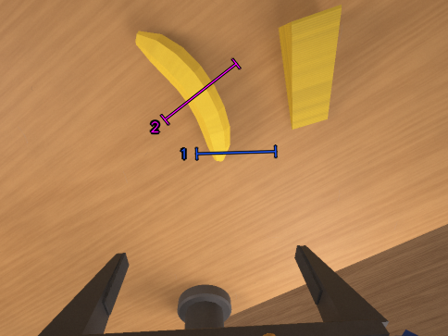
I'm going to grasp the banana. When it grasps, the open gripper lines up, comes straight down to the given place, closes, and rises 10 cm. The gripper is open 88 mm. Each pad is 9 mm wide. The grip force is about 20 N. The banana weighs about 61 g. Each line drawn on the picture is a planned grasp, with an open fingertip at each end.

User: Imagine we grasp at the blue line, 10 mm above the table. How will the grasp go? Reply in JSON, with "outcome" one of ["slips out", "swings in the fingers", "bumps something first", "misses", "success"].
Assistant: {"outcome": "slips out"}
